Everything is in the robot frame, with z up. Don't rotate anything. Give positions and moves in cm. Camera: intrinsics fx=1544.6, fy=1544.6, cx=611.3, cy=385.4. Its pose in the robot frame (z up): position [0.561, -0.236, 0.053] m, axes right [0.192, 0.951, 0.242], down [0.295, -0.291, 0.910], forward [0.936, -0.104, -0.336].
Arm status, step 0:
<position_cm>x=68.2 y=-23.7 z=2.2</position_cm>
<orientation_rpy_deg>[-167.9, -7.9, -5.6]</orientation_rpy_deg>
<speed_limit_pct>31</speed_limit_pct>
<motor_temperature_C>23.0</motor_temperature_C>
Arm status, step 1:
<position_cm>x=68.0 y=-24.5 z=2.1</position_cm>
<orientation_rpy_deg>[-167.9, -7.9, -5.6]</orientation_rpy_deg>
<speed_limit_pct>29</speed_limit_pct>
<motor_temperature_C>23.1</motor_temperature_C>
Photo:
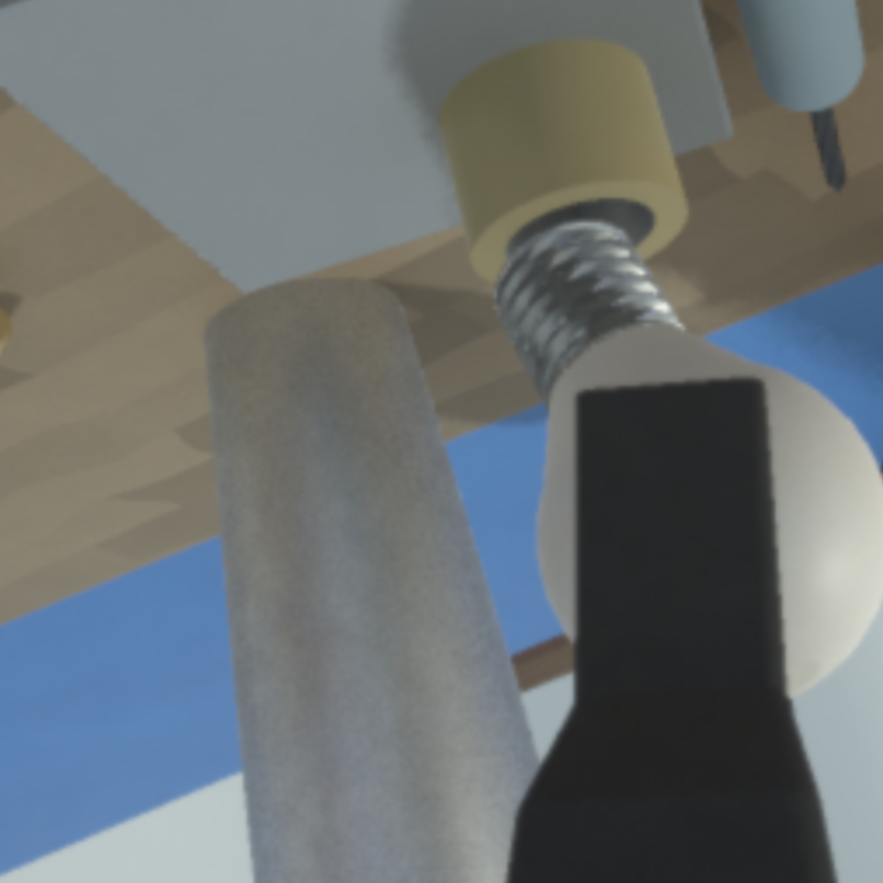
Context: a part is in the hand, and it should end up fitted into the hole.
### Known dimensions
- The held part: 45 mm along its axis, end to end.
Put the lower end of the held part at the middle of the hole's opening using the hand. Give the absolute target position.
x=68.5 y=-24.3 z=1.6
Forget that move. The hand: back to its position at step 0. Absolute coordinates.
x=68.2 y=-23.7 z=2.2
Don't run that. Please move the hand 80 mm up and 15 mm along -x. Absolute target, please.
x=66.5 y=-24.5 z=10.1
